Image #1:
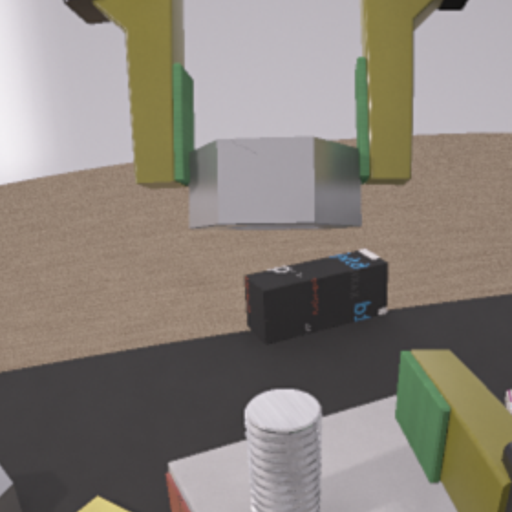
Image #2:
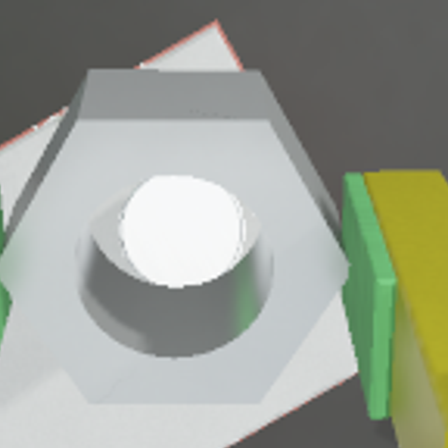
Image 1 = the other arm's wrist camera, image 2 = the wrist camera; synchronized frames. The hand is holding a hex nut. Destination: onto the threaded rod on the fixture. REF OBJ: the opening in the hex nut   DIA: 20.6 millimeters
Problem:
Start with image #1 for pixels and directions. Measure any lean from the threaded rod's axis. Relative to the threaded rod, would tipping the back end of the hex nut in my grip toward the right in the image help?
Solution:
No
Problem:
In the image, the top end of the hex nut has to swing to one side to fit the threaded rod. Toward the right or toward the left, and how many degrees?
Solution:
Toward the left, 2°
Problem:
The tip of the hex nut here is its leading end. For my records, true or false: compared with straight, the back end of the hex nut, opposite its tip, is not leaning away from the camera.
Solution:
False
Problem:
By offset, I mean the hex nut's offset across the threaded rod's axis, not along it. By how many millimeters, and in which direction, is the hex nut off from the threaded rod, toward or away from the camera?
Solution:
5 mm toward the camera
